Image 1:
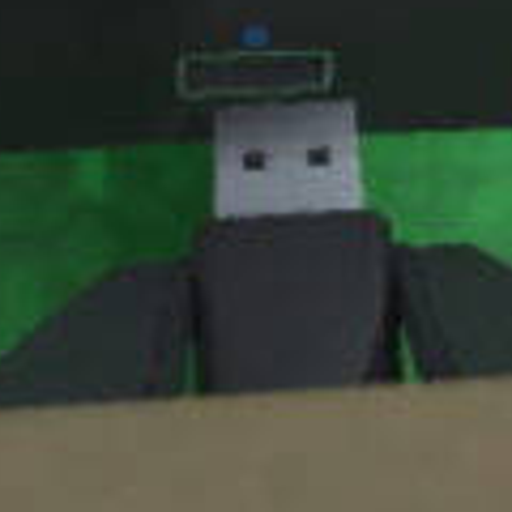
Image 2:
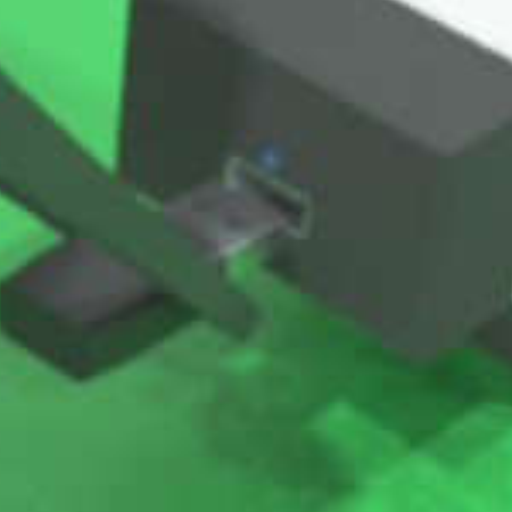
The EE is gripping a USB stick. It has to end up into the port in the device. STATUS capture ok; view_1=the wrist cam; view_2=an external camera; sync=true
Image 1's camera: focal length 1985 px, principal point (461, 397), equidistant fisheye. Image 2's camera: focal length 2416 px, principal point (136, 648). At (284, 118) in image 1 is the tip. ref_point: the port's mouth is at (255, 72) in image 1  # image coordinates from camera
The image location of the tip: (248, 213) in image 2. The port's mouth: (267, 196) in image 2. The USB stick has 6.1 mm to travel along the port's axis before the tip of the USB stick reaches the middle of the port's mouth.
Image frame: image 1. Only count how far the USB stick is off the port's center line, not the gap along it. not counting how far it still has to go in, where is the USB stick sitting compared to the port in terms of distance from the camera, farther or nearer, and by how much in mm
nearer, 1.4 mm
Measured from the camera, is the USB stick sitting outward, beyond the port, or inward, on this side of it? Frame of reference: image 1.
Inward
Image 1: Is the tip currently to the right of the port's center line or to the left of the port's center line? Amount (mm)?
2.2 mm right
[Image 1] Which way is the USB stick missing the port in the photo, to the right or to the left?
It's missing it to the right.
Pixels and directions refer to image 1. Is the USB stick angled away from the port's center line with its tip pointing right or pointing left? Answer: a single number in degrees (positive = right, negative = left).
1
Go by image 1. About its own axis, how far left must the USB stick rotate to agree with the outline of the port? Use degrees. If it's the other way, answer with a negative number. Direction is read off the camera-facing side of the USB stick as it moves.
-3
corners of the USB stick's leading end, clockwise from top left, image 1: (211, 107), (355, 98), (355, 128), (214, 137)
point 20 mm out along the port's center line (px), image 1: (269, 270)
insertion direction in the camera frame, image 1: [-0.11, -0.88, 0.45]
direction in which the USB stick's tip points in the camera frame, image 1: [-0.09, -0.89, 0.45]
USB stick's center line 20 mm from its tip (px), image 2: (132, 279)
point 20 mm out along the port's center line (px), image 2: (156, 261)
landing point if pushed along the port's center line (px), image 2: (281, 194)
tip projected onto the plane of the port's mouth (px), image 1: (279, 61)
